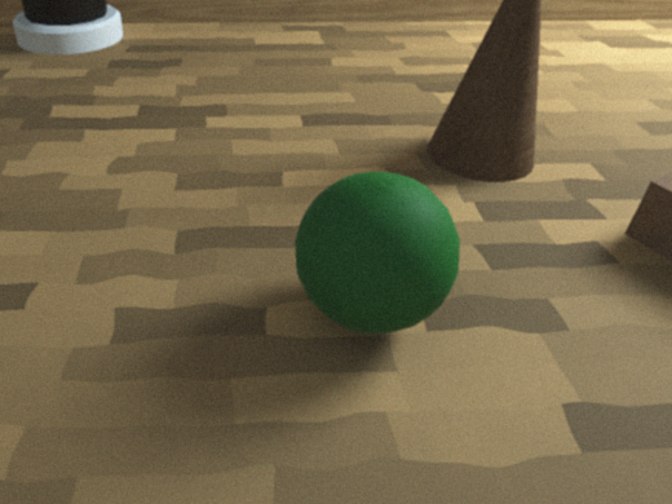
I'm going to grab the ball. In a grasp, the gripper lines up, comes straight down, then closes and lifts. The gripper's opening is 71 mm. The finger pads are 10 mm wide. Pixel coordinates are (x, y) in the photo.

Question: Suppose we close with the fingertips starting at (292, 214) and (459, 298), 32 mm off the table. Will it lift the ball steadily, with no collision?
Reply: Yes.
